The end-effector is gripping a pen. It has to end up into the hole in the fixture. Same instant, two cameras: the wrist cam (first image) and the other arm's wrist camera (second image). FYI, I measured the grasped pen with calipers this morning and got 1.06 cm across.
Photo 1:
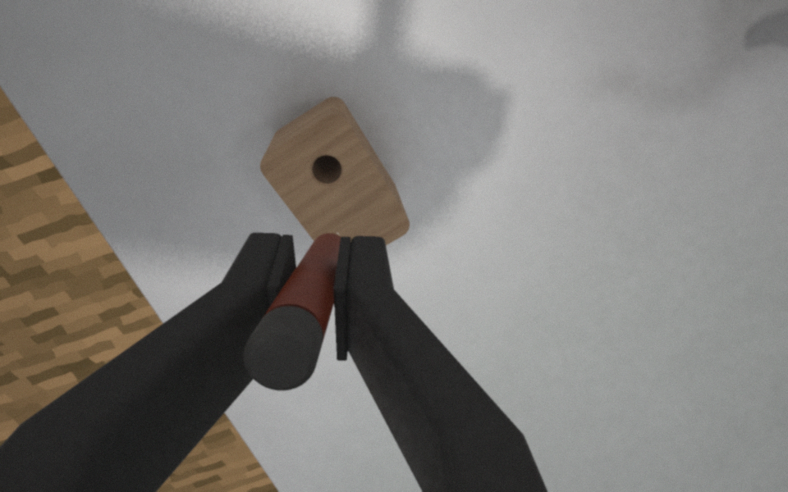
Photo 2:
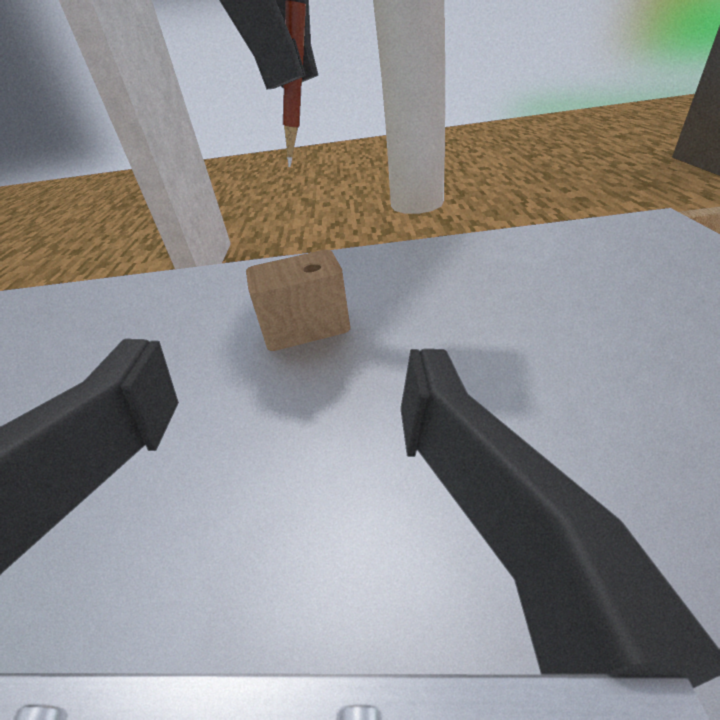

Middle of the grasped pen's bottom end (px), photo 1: (337, 234)
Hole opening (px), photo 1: (326, 170)
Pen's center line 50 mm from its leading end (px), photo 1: (317, 276)
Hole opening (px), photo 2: (311, 267)
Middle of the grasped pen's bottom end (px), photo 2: (289, 167)
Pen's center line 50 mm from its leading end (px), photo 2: (293, 75)
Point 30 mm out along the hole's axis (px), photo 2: (304, 230)
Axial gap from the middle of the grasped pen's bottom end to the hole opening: 75.6 mm
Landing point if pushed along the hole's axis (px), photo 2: (310, 270)
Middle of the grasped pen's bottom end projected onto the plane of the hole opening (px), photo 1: (336, 169)
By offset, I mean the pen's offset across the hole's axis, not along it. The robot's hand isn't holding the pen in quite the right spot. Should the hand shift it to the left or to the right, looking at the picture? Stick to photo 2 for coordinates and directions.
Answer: It should shift it to the right.
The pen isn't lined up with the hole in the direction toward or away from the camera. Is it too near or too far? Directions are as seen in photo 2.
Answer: Too near
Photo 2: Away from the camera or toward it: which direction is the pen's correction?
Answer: Away from the camera.
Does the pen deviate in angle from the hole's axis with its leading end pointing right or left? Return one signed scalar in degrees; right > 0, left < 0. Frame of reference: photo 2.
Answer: -14
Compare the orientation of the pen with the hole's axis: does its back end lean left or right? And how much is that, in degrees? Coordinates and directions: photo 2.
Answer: Right, 14°
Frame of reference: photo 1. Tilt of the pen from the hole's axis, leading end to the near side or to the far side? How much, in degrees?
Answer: Far side, 13°
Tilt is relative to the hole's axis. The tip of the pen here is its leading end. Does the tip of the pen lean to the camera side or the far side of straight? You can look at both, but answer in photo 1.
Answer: It leans to the far side, by 13°.
